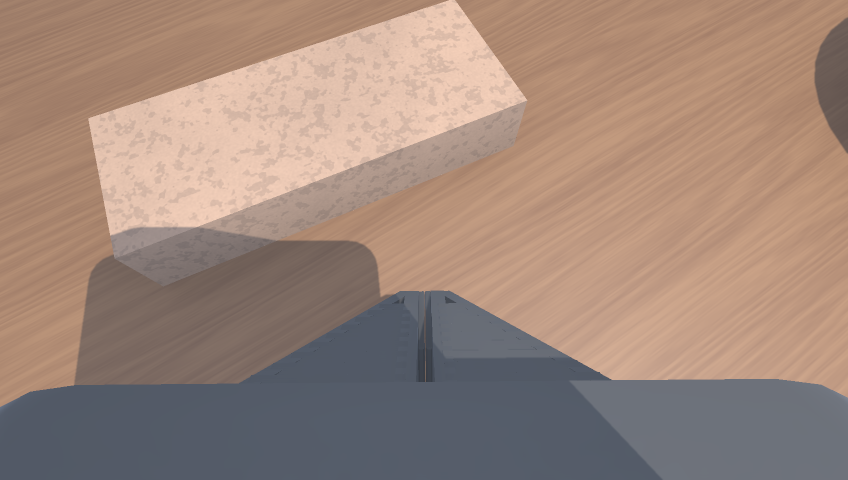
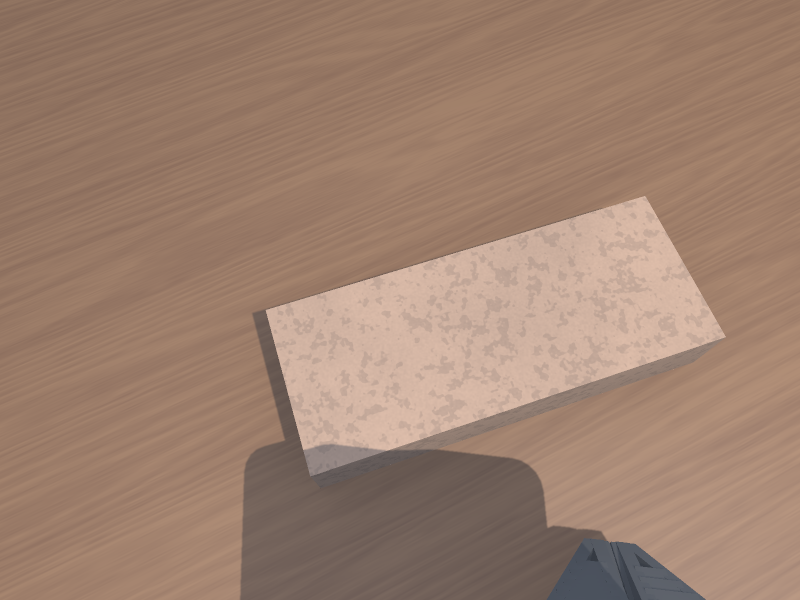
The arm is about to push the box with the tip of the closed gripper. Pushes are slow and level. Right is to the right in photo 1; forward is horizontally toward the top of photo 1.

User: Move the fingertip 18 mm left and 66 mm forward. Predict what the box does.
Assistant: It slides, and turns counterclockwise by about 30° (seen from above).
